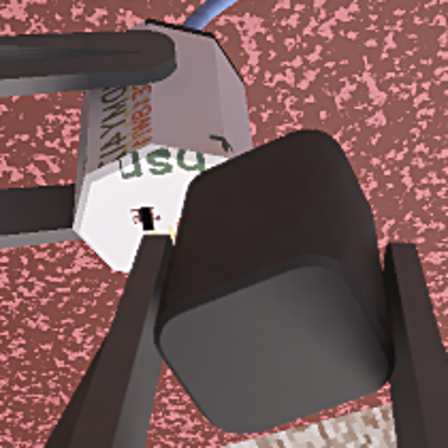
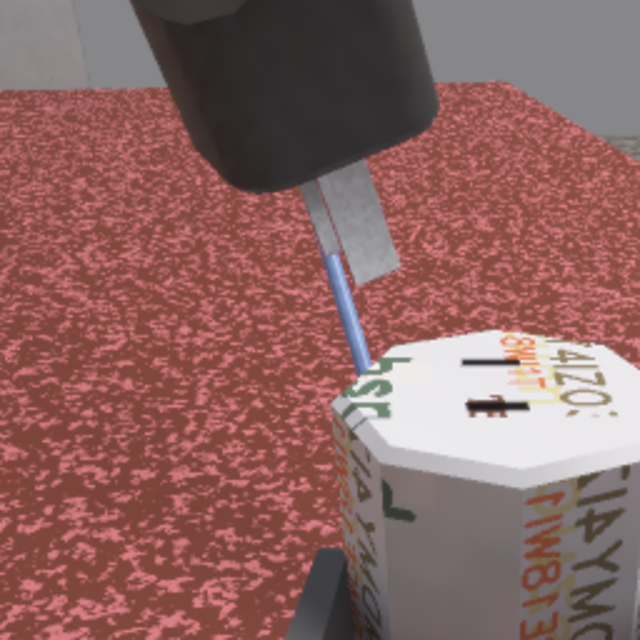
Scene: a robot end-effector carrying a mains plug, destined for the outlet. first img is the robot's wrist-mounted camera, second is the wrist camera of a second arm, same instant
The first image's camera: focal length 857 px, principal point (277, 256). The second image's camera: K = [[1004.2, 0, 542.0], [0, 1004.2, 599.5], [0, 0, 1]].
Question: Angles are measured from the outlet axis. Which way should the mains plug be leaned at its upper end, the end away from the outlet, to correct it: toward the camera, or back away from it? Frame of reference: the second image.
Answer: Back away from it

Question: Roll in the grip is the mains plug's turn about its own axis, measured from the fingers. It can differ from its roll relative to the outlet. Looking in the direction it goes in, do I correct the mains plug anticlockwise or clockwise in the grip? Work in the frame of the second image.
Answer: clockwise

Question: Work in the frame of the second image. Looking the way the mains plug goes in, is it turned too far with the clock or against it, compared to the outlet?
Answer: Against it

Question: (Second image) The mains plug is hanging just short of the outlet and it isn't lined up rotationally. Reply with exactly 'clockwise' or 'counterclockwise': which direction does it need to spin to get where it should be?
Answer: clockwise

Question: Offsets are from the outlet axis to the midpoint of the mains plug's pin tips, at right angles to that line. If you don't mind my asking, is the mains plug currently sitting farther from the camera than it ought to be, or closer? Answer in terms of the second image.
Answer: farther

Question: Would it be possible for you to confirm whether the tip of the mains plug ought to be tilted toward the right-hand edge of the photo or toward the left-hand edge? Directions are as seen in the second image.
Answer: It ought to be tilted toward the left-hand edge.

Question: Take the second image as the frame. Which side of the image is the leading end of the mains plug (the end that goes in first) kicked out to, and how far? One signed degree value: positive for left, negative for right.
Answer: -15°

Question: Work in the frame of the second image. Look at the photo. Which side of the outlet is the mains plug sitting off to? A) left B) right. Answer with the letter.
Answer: A

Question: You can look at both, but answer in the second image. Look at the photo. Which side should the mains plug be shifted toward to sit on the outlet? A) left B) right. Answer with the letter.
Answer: B

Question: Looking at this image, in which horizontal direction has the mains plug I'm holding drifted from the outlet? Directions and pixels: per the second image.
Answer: To the left.
